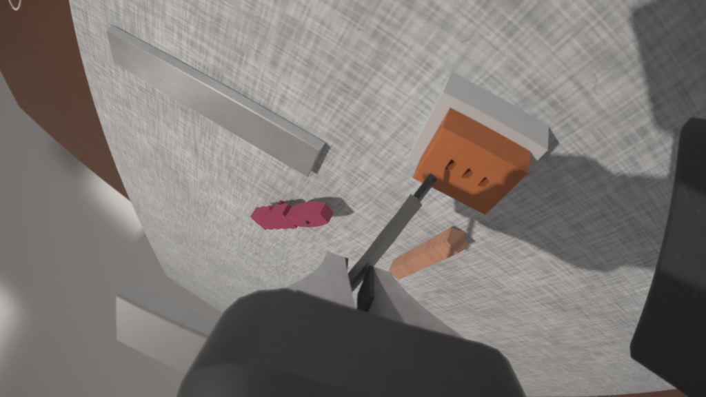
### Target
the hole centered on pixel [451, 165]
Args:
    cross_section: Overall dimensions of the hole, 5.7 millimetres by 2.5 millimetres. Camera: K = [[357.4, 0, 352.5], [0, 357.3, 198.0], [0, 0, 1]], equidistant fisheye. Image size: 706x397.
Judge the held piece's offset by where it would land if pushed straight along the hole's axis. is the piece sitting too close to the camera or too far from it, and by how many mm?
too far from the camera, 0.8 mm
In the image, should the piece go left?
No
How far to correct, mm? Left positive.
-4.1 mm
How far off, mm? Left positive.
4.1 mm
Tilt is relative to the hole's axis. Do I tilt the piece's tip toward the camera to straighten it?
No.
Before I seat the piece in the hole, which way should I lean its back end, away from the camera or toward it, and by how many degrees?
Toward the camera, by 28.5 degrees.
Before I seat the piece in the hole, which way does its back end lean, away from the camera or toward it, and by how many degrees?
Away from the camera, by 28.5 degrees.
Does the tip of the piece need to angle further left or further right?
Further left
